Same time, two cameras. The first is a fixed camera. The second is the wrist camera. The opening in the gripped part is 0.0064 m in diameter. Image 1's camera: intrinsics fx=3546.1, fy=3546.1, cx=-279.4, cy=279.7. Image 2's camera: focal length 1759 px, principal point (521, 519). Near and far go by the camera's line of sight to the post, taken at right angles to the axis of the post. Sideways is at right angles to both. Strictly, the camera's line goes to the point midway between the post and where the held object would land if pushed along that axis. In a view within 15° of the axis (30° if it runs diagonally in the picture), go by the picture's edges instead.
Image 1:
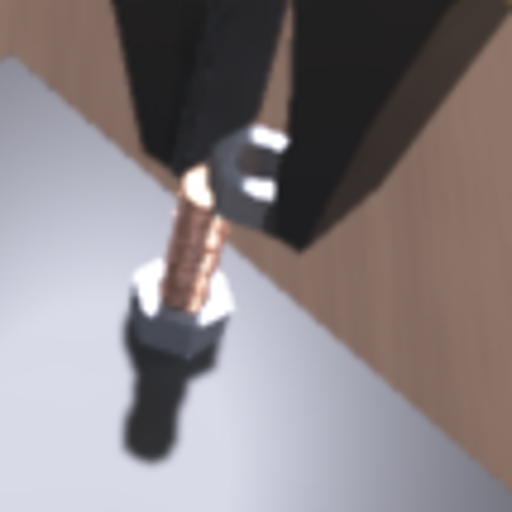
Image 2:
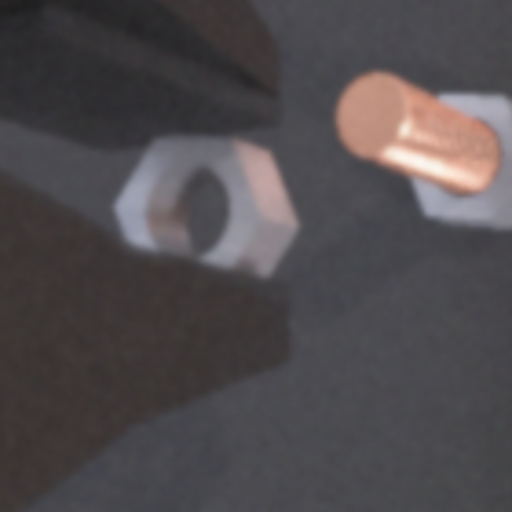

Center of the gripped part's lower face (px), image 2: (227, 223)
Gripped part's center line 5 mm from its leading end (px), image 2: (188, 211)
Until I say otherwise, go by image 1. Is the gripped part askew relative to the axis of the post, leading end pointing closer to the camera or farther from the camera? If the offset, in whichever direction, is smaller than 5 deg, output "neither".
neither
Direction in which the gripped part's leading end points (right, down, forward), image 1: [-0.11, 0.70, 0.70]
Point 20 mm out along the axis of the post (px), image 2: (220, 44)
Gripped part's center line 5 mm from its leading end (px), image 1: (263, 163)
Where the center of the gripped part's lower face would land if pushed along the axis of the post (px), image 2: (293, 242)
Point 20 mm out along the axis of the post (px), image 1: (247, 49)
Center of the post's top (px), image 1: (210, 187)
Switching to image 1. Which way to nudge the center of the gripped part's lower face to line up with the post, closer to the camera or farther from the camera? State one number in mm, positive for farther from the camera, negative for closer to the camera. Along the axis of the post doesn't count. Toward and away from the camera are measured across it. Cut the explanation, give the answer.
9.7
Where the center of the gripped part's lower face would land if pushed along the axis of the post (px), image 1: (236, 259)
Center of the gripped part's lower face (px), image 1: (252, 199)
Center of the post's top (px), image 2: (372, 114)
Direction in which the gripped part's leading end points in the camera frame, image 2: [0.35, -0.01, 0.94]
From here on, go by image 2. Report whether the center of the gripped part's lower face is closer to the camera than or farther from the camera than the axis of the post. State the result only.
Farther
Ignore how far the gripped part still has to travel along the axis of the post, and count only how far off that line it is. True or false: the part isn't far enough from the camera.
False
